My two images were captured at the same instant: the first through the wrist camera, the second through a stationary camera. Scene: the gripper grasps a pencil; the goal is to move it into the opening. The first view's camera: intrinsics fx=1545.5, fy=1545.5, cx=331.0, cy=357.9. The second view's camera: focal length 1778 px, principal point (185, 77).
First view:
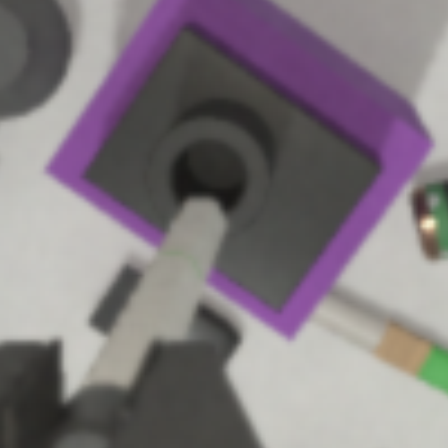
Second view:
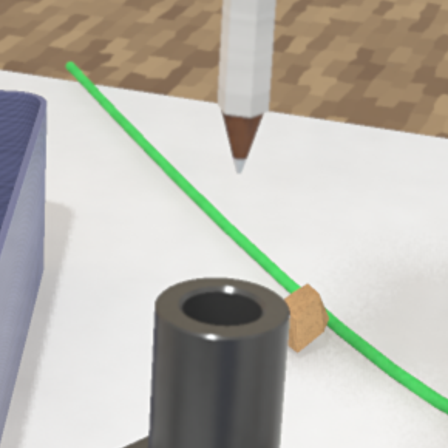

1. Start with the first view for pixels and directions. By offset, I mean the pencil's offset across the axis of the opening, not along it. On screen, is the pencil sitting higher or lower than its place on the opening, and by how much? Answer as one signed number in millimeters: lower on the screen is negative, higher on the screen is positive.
-1.7 mm
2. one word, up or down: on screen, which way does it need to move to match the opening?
up
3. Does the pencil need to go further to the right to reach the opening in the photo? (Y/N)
N
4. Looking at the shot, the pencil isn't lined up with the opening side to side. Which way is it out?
Right
